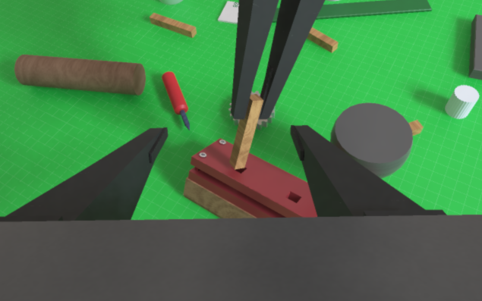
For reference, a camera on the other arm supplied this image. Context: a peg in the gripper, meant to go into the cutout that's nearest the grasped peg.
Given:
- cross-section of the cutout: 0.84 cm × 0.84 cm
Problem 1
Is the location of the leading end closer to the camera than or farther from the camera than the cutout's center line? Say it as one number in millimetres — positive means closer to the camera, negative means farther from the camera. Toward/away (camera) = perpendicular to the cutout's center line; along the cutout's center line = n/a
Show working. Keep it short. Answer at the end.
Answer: Leading end at (236, 165), cutout at (239, 168)
Gap along the axis ≈ 3.2 mm
Pushed straight in, it lands at (235, 168)
Its miss has a component of 1.3 px closer to the camera
Scale that way ≈ 0.84 px/mm
Offset = 1.3 / 0.84 = 1.5 mm
Answer: 1.5
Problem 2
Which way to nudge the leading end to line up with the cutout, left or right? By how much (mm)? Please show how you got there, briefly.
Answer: Leading end at (236, 165), cutout at (239, 168)
Gap along the axis ≈ 3.2 mm
Pushed straight in, it lands at (235, 168)
Its miss has a component of 3.0 px left
Scale that way ≈ 1.46 px/mm
Offset = 3.0 / 1.46 = 2.1 mm
Answer: Right, 2.1 mm
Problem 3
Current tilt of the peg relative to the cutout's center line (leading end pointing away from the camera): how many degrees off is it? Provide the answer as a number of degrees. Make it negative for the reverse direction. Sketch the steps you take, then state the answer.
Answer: If it were straight, the peg would be seen about 56° from end-on
It's seen about 55° from end-on
Its back end leans 56 - 55 = 1° closer to the camera, so its leading end points farther from the camera
Answer: 1
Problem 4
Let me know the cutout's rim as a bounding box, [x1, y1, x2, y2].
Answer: [230, 163, 247, 173]
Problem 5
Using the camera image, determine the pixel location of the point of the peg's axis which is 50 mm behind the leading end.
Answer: (254, 100)
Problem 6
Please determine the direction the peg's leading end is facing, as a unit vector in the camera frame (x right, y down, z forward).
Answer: [-0.21, 0.82, 0.54]
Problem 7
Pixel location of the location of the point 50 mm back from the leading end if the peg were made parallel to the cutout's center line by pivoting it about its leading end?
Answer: (252, 99)
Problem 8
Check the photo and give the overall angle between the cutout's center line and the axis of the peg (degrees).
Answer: 1 deg
